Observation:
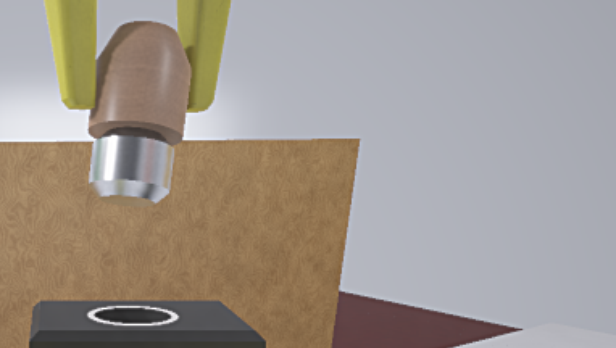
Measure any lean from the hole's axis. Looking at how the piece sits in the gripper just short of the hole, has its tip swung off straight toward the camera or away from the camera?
Its tip has swung 14° toward the camera.
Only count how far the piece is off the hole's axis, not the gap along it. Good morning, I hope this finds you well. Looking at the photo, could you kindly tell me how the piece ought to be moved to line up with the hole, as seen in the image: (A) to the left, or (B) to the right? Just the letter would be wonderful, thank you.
B
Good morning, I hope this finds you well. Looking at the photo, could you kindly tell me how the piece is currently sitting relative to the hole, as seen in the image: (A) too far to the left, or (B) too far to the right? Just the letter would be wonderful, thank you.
A
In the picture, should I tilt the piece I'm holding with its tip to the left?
No
